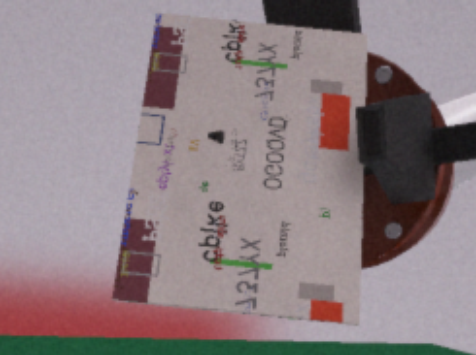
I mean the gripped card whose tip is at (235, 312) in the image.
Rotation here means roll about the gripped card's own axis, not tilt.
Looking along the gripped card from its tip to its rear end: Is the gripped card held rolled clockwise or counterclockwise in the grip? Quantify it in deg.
clockwise, 20°
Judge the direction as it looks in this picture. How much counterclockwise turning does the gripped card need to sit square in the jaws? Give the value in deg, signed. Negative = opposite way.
+20
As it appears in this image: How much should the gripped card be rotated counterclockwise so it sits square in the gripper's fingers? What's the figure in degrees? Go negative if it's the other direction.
+20
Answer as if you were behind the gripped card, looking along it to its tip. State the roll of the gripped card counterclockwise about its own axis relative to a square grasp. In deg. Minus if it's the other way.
+20
